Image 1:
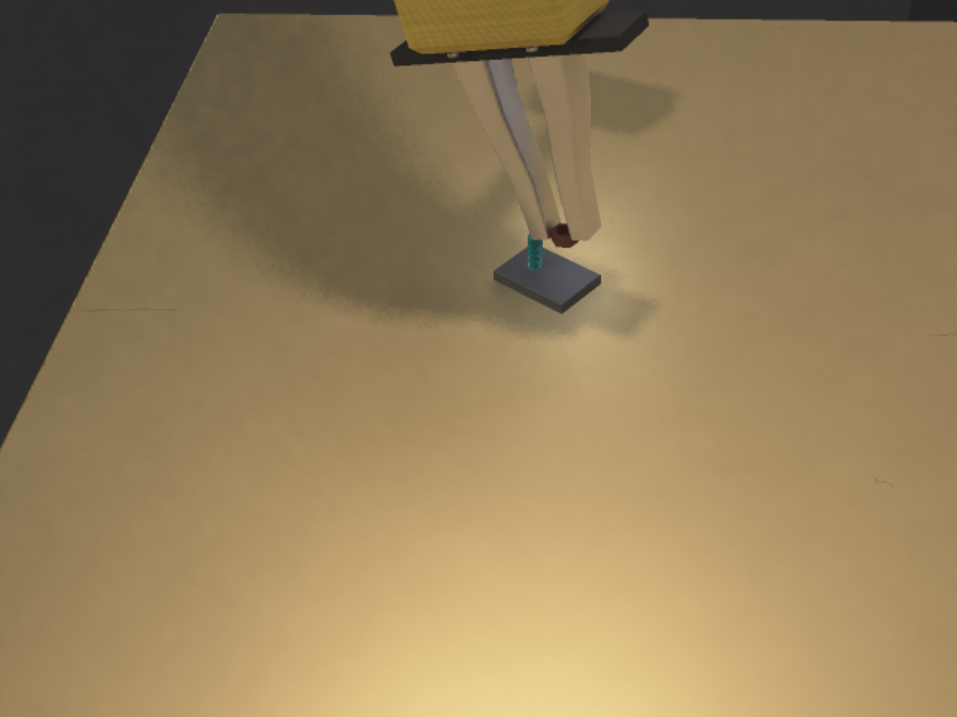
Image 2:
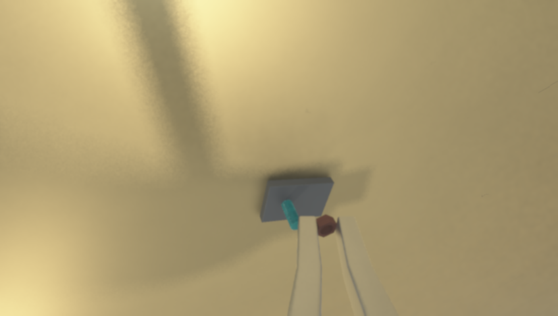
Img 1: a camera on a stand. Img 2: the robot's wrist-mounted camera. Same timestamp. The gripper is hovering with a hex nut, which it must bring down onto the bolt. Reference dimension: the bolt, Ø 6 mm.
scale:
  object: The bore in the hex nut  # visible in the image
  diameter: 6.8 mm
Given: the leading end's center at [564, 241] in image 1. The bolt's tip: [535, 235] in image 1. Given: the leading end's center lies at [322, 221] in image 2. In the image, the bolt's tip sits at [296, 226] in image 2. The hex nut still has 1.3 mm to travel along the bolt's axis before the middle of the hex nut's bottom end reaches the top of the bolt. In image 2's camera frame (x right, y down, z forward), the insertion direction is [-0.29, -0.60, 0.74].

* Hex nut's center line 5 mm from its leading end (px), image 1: [564, 230]
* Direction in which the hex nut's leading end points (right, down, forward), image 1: [0.02, 0.76, 0.65]
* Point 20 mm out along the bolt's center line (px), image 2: [312, 262]
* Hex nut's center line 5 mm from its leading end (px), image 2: [326, 229]
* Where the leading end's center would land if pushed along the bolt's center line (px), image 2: [321, 219]
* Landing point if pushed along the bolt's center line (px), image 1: [564, 243]

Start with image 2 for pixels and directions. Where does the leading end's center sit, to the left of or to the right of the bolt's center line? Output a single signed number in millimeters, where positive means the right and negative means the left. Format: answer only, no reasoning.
12.3

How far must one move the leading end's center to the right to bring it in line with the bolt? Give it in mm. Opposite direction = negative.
-12.3
